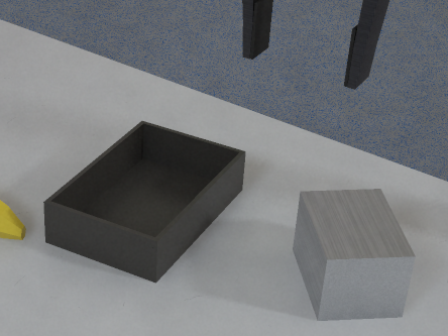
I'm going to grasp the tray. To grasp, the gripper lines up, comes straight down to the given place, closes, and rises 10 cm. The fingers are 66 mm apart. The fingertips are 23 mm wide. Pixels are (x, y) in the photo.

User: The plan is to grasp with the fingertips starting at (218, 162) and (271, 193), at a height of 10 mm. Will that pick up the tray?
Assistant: No
